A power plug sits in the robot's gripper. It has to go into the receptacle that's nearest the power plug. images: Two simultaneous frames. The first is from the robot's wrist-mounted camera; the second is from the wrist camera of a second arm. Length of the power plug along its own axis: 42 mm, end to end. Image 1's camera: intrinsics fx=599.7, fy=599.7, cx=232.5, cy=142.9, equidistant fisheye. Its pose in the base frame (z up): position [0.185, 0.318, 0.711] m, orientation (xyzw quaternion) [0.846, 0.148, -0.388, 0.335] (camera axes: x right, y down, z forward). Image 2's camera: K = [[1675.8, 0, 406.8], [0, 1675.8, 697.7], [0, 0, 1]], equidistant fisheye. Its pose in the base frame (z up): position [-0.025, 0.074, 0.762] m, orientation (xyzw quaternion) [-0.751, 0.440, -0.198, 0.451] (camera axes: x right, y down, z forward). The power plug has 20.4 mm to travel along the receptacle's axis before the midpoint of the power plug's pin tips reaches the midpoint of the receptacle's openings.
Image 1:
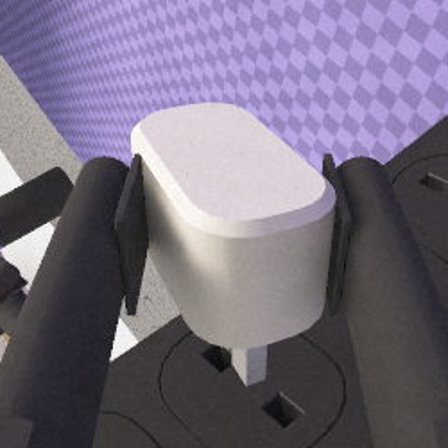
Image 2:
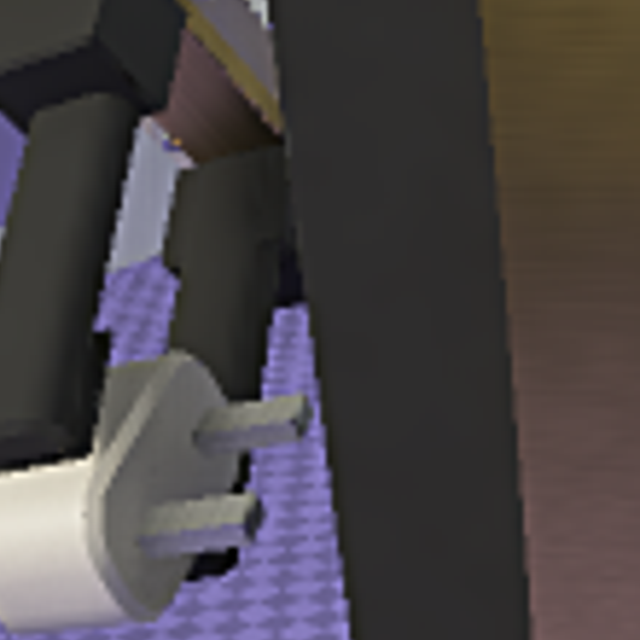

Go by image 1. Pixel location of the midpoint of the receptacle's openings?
x=249, y=382

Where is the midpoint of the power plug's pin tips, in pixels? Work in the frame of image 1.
x=225, y=336

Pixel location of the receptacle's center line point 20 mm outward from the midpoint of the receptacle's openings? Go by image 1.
x=236, y=329

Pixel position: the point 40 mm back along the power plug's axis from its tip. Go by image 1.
x=223, y=163

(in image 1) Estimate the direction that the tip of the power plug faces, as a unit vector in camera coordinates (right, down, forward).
[0.00, 0.89, 0.45]

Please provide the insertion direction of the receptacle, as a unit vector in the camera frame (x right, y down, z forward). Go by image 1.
[0.16, 0.83, 0.54]

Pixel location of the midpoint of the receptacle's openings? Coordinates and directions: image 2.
x=423, y=492

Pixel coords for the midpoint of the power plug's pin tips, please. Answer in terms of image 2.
x=281, y=465

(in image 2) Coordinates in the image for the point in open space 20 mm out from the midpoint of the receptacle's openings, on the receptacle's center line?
x=286, y=485

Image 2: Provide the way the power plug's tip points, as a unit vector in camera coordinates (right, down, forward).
[0.90, -0.06, -0.44]

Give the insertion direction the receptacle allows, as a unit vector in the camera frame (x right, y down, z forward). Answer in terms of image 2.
[0.94, 0.09, -0.34]

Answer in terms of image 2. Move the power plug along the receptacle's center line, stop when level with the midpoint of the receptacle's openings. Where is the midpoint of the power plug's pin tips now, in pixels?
x=422, y=471

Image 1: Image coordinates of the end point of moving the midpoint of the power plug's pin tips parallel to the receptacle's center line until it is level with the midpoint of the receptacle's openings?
x=240, y=390

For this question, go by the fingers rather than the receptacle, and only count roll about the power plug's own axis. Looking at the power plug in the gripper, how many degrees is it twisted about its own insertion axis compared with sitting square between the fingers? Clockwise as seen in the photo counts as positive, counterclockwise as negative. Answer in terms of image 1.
-24°

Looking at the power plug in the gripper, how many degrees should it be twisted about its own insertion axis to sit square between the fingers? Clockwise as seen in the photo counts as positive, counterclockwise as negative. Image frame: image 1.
24°

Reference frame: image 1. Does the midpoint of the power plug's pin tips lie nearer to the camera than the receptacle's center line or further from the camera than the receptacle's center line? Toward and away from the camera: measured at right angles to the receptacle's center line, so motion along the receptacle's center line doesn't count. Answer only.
nearer

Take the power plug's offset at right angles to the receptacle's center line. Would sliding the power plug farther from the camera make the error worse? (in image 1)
No

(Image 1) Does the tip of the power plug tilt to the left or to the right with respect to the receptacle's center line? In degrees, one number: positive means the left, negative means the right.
10

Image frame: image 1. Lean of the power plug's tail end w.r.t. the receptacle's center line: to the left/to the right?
right

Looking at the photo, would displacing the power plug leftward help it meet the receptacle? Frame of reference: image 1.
No

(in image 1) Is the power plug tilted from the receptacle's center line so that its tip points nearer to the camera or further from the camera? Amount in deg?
nearer, 5°

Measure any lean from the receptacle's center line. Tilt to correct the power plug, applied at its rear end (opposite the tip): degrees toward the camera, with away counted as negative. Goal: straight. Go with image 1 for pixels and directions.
5°

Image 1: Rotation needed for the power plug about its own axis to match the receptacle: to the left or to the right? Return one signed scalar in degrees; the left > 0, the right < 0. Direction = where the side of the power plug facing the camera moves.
-16

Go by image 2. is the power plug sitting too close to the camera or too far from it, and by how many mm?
too close to the camera, 1 mm

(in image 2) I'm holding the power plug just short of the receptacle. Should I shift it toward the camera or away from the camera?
I should shift it away from the camera.
